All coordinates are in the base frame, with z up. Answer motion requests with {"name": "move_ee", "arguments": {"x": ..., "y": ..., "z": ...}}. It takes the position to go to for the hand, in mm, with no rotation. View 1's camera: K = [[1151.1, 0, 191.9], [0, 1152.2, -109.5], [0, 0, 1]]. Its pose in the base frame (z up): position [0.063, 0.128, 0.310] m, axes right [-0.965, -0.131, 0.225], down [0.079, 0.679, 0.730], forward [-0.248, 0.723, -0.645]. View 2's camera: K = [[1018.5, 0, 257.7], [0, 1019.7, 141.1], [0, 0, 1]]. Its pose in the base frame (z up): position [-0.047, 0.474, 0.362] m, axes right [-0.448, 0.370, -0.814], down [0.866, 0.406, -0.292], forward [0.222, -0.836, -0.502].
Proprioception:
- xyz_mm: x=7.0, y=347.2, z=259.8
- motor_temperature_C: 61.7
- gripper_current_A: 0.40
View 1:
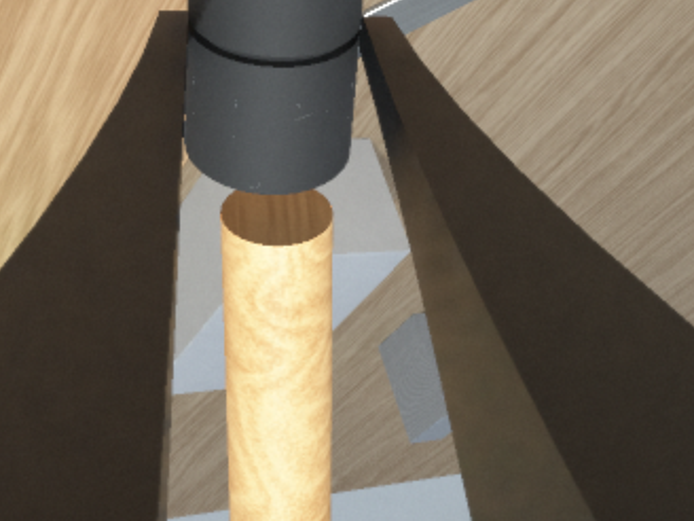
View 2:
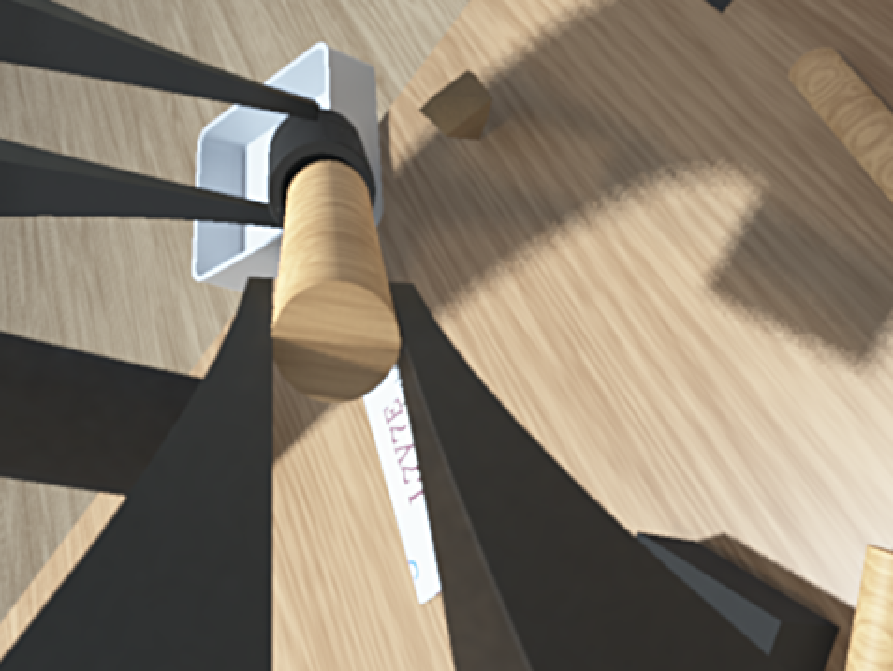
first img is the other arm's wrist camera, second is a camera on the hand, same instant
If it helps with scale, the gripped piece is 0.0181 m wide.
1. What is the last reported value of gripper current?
0.40 A
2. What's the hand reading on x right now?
7.0
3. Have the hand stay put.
{"name": "move_ee", "arguments": {"x": 7.0, "y": 347.2, "z": 259.8}}
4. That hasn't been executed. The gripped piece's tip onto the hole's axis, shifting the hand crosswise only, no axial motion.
{"name": "move_ee", "arguments": {"x": 9.2, "y": 347.2, "z": 259.8}}
